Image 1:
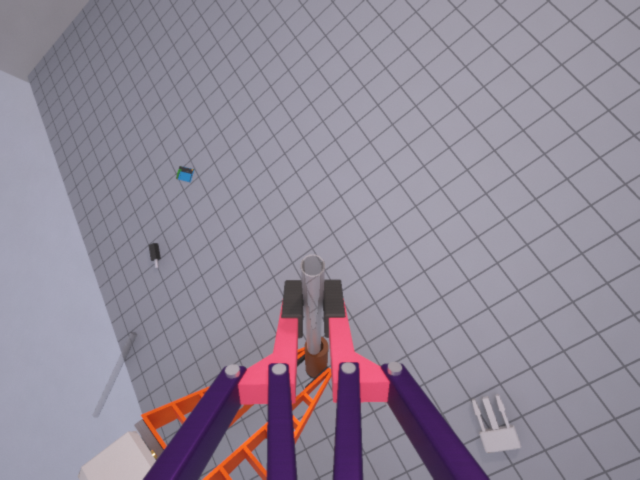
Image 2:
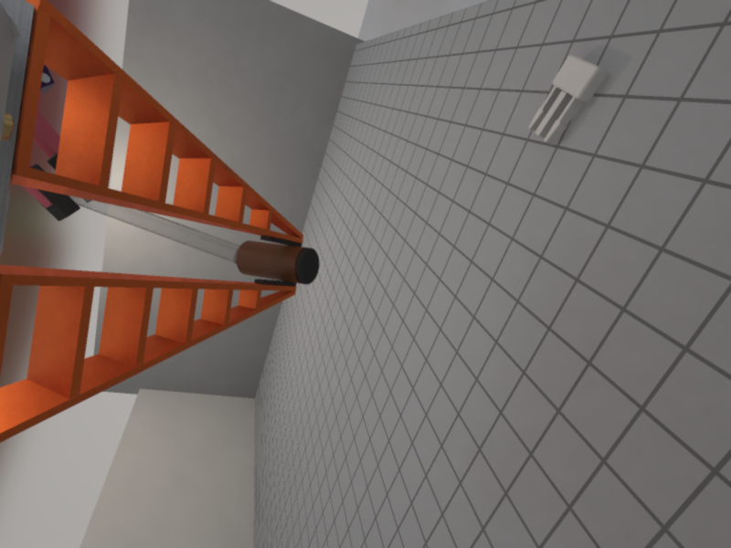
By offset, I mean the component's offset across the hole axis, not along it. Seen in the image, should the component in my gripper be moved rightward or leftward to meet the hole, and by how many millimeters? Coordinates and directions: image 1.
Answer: Rightward, 1.7 mm
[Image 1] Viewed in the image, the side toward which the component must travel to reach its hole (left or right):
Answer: Right
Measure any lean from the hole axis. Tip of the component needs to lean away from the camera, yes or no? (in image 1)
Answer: No
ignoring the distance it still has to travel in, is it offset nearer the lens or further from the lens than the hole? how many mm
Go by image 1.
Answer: nearer the lens, 2.6 mm
